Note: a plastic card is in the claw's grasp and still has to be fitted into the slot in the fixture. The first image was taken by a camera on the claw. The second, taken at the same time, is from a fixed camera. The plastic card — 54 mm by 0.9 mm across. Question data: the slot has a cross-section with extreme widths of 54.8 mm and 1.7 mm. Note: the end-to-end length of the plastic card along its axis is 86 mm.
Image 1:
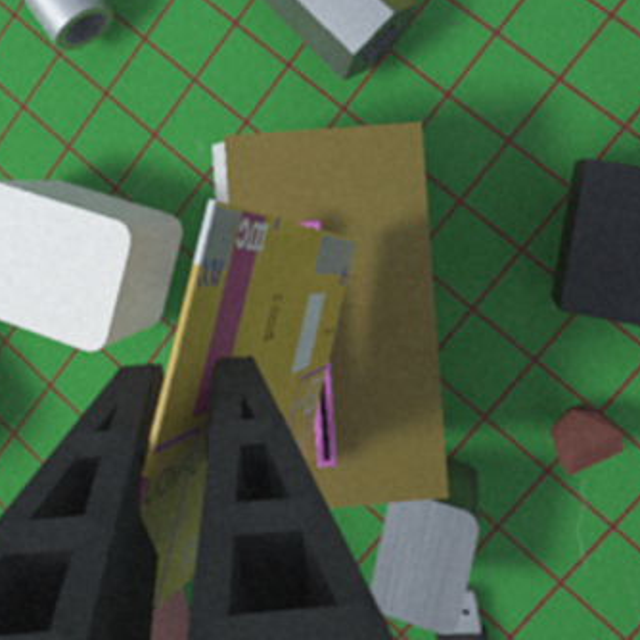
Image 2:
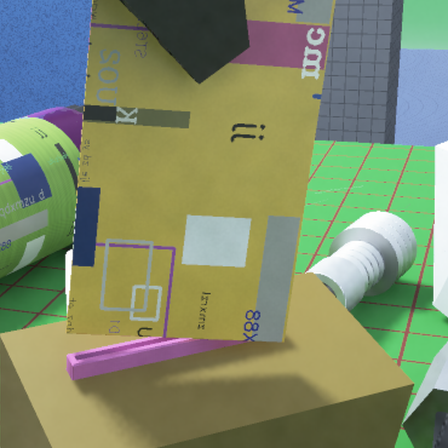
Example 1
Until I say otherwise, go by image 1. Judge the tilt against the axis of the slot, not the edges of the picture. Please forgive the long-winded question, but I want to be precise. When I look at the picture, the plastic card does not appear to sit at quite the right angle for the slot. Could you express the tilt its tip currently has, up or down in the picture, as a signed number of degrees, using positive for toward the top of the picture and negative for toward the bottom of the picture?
-6.8°
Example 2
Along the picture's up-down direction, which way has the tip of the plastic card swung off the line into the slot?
Downward
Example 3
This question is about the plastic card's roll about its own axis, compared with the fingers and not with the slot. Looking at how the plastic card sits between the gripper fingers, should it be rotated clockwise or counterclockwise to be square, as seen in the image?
Counterclockwise
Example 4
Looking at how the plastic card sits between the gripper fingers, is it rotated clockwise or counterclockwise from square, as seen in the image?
Clockwise
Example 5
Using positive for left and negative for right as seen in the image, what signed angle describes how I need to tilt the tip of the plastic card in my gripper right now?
16.1°
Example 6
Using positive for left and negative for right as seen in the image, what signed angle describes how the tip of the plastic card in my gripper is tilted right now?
-16.1°
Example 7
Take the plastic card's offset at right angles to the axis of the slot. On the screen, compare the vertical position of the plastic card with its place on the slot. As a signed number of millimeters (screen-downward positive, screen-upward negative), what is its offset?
+2 mm
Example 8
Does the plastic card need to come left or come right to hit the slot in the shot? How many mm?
Left, 2 mm
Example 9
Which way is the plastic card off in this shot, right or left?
It's off to the right.
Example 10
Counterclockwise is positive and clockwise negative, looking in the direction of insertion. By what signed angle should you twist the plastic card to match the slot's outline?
+16.9°
